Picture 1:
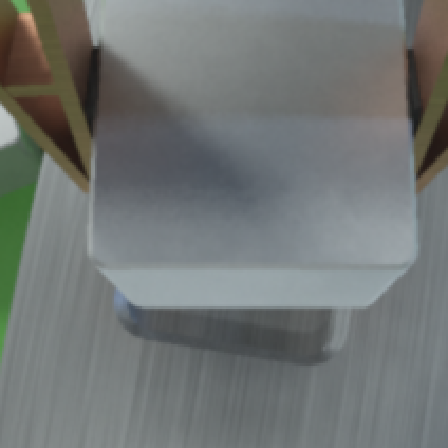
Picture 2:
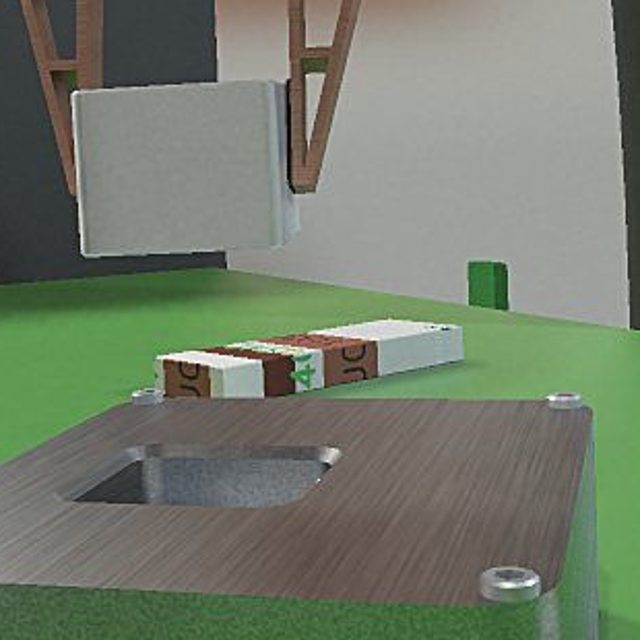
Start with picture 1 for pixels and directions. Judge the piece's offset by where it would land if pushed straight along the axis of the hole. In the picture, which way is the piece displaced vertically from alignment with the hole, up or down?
Down

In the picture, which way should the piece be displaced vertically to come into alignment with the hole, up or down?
Up

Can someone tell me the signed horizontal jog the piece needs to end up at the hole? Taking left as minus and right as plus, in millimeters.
-1.0 mm

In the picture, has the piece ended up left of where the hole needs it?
No

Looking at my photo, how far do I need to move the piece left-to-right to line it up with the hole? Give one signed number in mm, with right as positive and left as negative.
-1.0 mm

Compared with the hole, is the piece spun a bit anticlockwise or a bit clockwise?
anticlockwise

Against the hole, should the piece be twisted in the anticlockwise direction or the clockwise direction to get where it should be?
clockwise
